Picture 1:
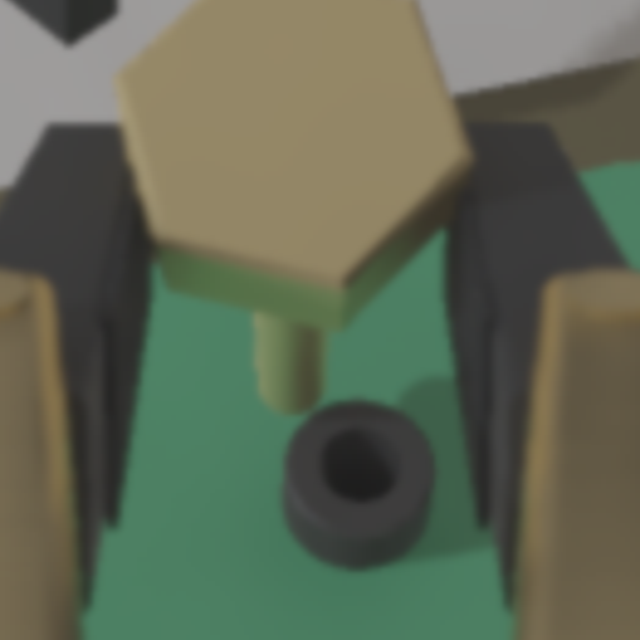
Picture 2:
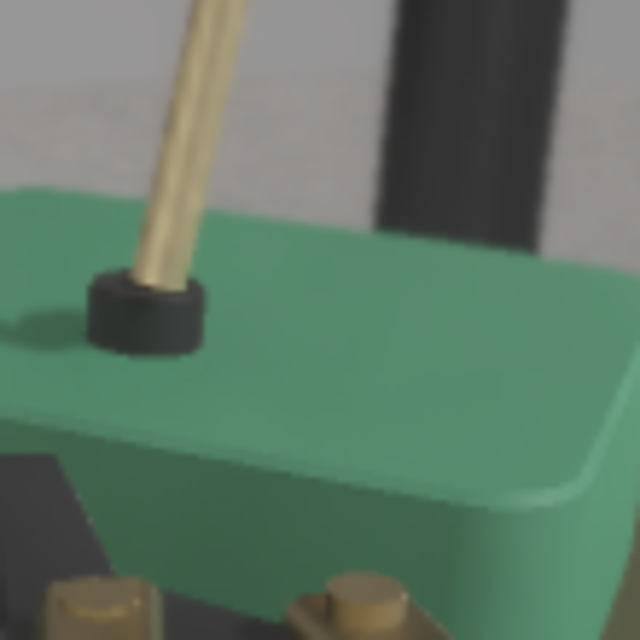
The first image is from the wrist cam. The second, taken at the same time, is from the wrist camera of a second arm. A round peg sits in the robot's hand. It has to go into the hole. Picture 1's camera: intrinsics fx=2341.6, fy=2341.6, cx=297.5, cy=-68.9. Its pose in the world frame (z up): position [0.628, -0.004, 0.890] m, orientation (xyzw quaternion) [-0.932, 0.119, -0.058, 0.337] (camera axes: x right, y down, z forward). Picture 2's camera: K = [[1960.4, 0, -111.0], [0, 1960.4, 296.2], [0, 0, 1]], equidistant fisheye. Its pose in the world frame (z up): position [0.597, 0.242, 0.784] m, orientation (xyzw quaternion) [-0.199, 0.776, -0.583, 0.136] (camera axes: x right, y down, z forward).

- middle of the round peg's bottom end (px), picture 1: (292, 381)
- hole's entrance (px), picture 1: (360, 464)
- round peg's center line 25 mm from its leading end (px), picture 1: (292, 281)
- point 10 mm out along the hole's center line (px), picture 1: (366, 398)
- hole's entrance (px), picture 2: (147, 282)
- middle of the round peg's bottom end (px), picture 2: (157, 284)
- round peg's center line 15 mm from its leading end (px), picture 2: (193, 124)
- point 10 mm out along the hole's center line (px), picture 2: (153, 180)
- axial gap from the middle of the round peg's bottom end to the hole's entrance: 2.0 mm
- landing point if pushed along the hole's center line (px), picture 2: (155, 305)
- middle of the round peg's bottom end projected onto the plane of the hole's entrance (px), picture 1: (292, 394)
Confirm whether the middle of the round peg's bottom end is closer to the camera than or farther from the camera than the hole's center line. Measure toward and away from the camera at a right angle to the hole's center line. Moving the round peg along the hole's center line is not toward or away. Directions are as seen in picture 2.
closer
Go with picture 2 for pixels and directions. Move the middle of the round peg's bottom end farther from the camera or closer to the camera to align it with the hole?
farther
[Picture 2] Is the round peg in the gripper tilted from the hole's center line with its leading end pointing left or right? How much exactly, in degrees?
9° left
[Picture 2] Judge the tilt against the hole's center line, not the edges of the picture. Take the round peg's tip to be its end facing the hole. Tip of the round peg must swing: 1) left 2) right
2
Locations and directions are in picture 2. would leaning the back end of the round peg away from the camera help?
no
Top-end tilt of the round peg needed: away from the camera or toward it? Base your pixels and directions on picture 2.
The top end needs tilting 11° toward the camera.
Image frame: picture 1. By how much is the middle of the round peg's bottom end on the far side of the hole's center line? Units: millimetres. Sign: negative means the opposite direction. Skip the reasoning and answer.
5.3
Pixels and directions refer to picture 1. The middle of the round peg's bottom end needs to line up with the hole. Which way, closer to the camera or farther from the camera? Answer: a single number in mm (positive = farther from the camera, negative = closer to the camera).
-5.3
